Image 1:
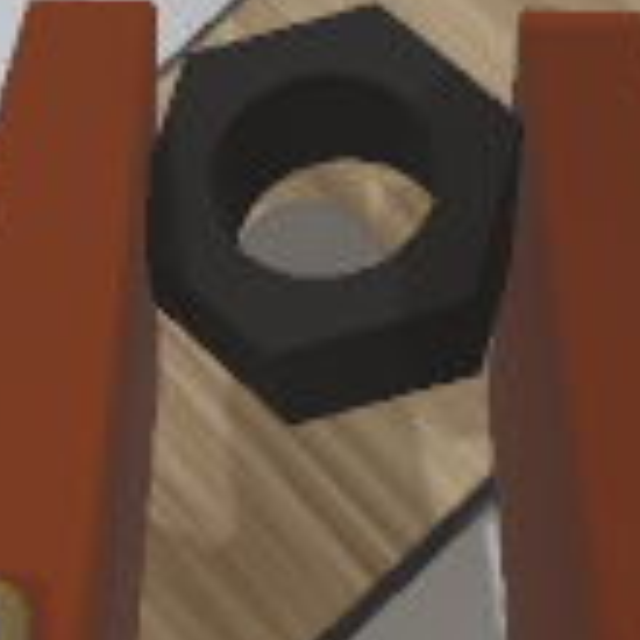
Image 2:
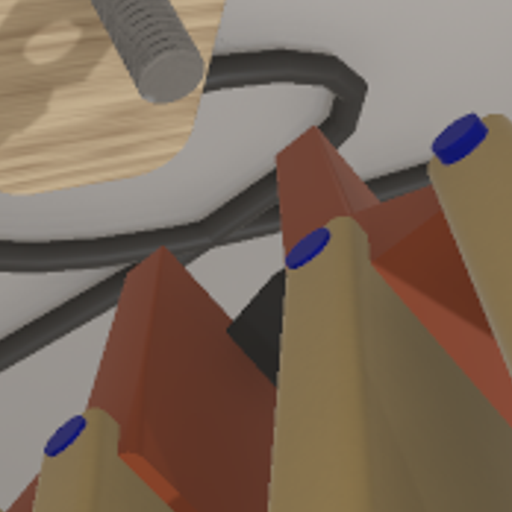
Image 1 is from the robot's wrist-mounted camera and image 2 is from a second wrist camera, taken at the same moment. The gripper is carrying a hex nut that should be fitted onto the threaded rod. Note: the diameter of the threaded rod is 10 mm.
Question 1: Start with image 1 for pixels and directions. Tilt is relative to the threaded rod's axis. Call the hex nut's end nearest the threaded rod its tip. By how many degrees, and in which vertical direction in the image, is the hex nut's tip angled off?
20.5° down
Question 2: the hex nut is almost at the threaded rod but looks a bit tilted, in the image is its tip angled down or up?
its tip is angled down.
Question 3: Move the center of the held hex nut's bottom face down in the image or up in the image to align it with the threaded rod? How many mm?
up, 2.6 mm
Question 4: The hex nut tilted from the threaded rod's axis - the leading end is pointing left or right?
right
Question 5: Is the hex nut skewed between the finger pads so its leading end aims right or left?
right
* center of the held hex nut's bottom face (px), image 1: (342,256)
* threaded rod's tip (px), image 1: (307,276)
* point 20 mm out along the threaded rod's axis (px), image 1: (322,242)
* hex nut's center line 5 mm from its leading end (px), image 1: (331,208)
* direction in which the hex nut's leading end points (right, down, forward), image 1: [0.12, 0.43, 0.89]
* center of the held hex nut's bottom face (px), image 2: (280,290)
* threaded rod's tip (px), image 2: (172,78)
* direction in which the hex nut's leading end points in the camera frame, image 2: [-0.66, -0.72, 0.22]
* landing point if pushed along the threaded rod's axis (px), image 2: (161,71)
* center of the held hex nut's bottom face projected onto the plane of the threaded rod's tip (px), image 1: (308,317)
